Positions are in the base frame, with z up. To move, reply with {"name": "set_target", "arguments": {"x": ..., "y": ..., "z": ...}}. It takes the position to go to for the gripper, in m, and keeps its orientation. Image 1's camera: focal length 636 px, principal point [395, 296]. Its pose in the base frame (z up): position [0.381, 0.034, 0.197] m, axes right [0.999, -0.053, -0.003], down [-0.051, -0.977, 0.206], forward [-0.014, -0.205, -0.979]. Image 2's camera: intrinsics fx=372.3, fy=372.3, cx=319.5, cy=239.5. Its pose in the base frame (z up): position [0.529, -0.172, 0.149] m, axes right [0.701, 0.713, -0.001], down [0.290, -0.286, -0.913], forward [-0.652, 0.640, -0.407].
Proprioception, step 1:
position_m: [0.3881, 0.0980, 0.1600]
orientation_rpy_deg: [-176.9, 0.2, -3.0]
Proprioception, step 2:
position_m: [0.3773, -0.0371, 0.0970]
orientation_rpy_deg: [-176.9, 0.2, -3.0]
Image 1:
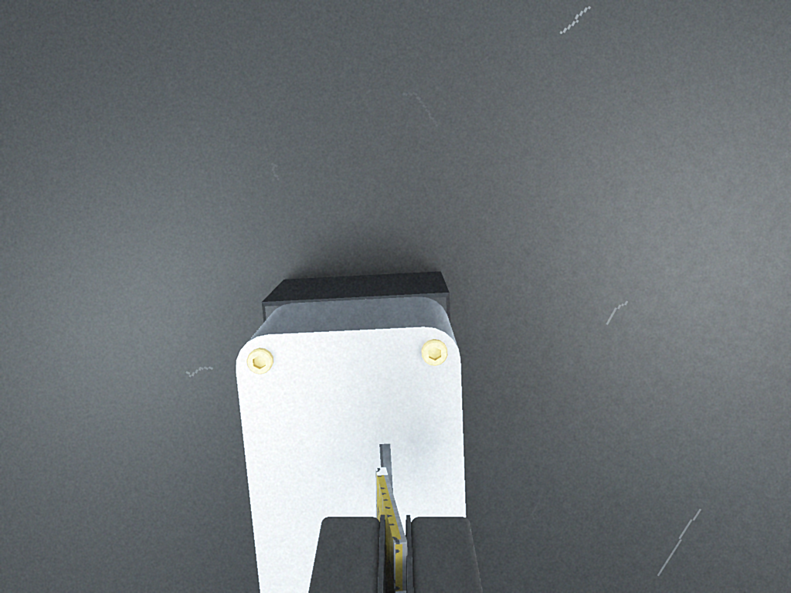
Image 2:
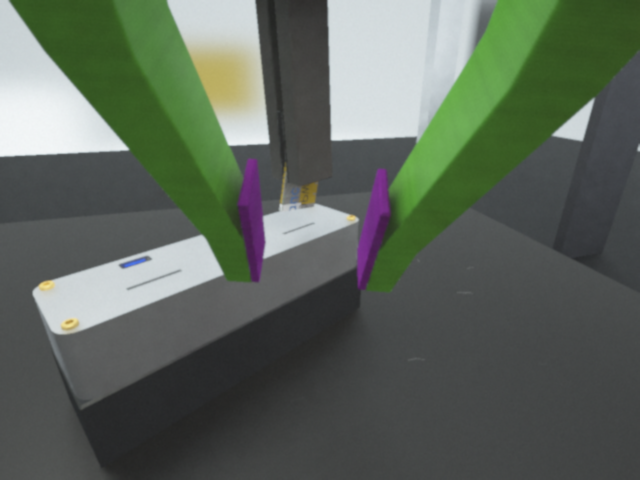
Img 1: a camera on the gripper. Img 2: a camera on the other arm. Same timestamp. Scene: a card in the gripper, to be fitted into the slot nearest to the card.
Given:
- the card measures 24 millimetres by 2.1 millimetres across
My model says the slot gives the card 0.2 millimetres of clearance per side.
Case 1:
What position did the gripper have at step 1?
[0.3881, 0.0980, 0.1600]
